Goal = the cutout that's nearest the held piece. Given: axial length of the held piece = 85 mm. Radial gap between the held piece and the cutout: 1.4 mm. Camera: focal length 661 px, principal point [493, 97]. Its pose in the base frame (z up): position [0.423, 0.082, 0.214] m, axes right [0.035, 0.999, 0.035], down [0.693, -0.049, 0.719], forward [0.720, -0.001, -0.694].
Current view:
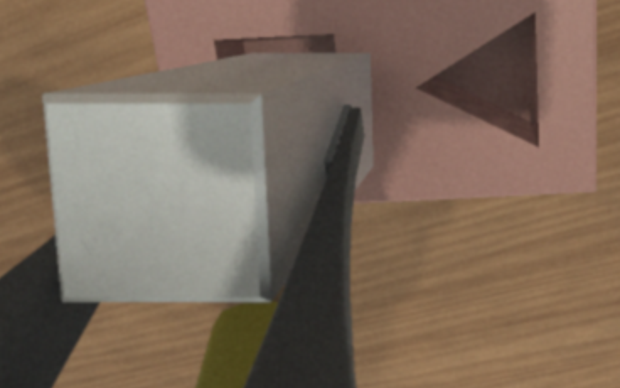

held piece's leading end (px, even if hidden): [315, 109]
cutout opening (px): [282, 94]
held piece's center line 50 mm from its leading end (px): [247, 149]
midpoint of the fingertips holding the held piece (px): [276, 119]
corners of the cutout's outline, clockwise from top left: [213, 39], [333, 33], [347, 146], [233, 152]
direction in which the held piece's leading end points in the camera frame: [0.00, -0.14, 0.99]
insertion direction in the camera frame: [-0.01, -0.30, 0.95]
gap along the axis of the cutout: 11.4 mm
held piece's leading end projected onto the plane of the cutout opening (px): [325, 96]
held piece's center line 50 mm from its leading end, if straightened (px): [254, 189]
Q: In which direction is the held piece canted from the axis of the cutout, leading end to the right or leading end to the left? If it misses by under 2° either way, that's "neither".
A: neither
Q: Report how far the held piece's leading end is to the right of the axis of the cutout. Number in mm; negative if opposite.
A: 12.2
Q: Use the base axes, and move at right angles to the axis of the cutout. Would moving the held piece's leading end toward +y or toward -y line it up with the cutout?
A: -y
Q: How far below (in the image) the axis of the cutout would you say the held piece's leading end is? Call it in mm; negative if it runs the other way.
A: 0.8
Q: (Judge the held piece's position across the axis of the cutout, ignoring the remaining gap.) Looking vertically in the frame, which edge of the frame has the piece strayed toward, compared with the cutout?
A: The bottom edge
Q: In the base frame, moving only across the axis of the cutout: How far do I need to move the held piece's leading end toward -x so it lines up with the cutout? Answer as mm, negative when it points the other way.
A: 1.2
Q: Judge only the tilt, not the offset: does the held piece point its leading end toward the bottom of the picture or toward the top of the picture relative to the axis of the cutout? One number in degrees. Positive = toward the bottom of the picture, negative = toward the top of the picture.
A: 9
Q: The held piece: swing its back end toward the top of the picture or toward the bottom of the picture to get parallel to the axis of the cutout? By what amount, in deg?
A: down, 9°
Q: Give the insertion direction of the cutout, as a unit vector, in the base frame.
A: [0.48, 0.00, -0.88]
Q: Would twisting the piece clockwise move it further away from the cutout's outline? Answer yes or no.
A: Yes
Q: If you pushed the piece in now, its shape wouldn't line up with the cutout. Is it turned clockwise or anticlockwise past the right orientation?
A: It's turned clockwise past it.
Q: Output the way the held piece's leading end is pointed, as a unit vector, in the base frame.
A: [0.62, 0.01, -0.79]
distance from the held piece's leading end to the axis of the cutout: 12.2 mm
